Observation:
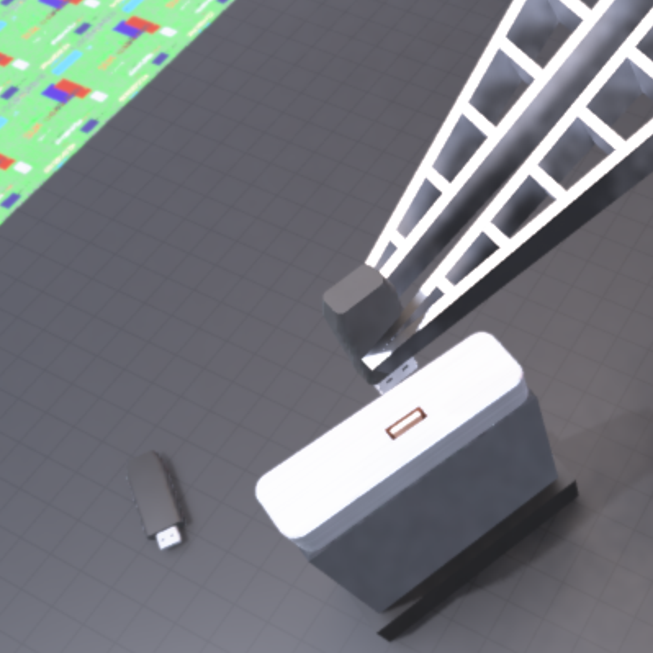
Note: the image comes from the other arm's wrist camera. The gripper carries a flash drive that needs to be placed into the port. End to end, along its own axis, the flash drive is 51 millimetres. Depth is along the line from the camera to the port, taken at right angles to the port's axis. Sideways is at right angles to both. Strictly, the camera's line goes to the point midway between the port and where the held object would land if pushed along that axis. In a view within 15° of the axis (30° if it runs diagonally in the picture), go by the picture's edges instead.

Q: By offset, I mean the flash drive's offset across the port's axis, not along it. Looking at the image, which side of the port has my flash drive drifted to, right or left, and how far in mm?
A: Right, 4 mm

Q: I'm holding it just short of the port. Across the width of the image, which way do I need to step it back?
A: To the left.

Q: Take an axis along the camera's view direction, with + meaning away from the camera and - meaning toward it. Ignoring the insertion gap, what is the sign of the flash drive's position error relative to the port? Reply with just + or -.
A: +

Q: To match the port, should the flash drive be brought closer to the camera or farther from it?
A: Closer

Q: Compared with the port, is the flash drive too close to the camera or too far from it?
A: Too far

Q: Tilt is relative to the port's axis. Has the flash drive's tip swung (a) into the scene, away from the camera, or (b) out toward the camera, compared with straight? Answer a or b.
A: a

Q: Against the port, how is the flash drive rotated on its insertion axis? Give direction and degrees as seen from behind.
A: Anticlockwise 5°

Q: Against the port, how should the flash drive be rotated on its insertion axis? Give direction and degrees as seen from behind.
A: Clockwise 5°

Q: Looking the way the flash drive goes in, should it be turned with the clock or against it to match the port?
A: With it
